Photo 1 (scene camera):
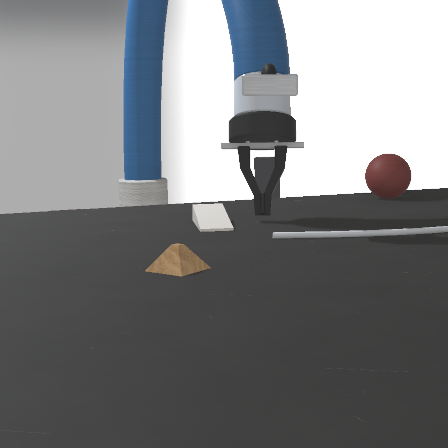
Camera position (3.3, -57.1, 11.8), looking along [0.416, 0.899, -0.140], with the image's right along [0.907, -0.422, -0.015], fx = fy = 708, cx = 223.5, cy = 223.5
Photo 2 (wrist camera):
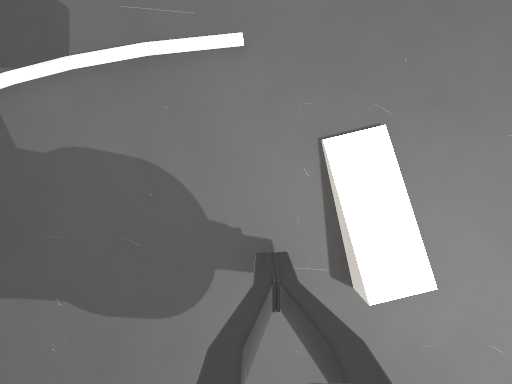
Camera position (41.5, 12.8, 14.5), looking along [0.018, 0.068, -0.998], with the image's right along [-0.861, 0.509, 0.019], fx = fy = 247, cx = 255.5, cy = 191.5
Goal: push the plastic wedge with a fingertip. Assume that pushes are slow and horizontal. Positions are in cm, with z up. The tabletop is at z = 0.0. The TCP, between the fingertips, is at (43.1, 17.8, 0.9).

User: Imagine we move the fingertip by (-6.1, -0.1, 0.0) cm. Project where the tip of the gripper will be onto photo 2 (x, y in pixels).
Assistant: (364, 209)

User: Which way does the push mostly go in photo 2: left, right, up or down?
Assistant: right

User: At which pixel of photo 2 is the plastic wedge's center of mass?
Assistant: (377, 229)

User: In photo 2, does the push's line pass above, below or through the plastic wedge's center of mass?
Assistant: Above it

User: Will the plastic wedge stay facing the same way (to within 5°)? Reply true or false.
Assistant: false

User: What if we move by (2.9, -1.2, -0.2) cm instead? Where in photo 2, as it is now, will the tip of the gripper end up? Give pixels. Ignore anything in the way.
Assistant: (217, 272)
